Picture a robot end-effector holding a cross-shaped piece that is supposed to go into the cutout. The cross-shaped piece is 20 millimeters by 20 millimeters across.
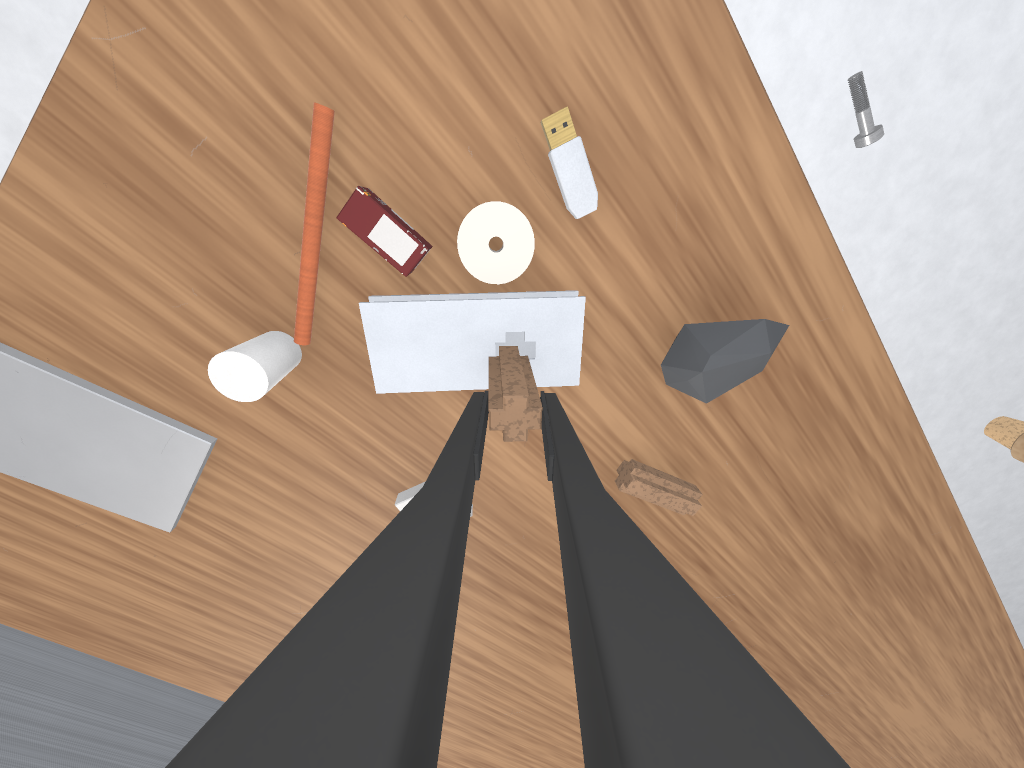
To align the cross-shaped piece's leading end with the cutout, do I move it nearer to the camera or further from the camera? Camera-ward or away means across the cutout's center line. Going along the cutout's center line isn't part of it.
nearer

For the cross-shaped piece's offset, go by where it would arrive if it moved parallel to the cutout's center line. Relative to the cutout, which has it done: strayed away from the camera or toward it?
away

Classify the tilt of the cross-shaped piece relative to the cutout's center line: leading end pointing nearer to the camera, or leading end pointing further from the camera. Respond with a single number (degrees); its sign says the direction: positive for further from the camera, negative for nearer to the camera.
0

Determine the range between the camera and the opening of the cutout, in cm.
18.4 cm

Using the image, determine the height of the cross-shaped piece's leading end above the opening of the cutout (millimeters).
2.4 mm

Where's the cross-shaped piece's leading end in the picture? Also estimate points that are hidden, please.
[508, 364]

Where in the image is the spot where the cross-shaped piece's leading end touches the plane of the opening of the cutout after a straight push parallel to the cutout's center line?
[508, 362]

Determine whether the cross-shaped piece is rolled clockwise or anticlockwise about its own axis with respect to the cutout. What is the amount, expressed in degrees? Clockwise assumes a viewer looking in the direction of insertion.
clockwise, 1°

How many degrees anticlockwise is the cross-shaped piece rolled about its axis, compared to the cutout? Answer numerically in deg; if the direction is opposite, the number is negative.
-1

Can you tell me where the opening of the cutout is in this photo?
[515, 351]

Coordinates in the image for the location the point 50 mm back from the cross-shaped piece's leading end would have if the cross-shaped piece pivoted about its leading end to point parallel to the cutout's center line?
[515, 412]

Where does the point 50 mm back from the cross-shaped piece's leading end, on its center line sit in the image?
[514, 412]
